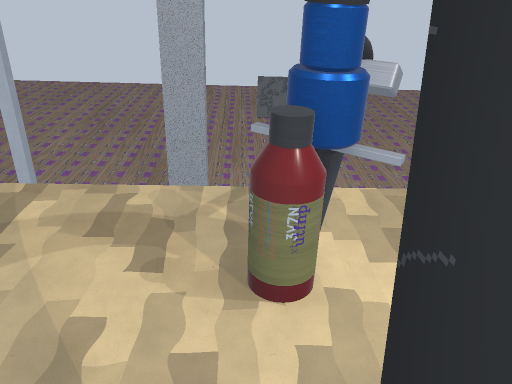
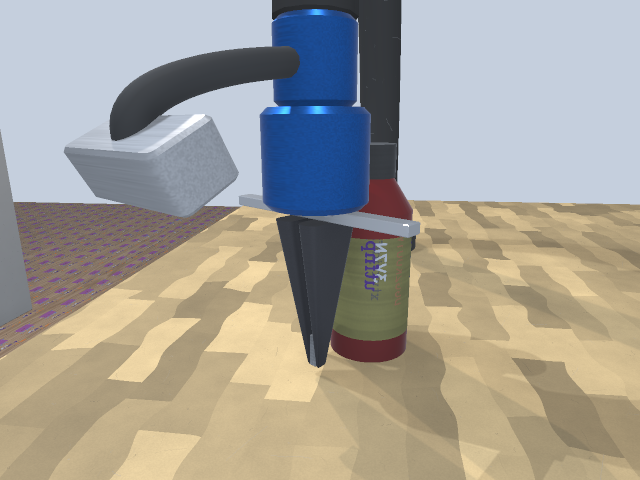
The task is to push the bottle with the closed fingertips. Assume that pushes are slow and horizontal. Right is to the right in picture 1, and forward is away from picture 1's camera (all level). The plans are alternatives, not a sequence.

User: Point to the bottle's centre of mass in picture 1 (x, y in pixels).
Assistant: [284, 216]

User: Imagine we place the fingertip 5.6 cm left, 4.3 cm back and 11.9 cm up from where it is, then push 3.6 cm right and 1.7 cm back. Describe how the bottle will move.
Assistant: It starts to tip over.

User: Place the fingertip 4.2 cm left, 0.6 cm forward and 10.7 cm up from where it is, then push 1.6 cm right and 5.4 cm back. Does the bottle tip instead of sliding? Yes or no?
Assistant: Yes

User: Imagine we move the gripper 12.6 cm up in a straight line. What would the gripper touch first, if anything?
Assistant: Nothing

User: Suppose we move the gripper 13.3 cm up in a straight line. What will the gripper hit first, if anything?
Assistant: Nothing

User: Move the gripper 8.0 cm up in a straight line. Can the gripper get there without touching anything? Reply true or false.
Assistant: true
